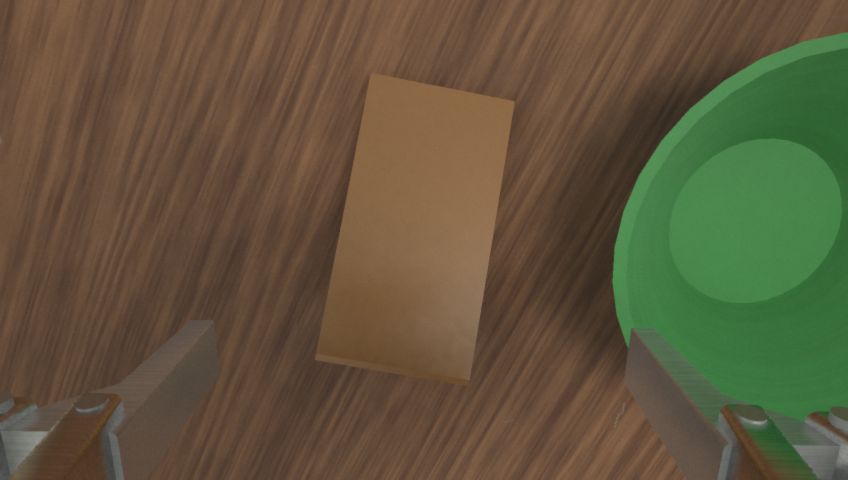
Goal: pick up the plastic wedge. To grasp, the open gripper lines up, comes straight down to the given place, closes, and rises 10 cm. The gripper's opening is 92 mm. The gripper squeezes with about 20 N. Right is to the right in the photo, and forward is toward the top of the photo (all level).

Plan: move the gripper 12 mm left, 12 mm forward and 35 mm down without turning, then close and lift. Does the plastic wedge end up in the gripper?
No.
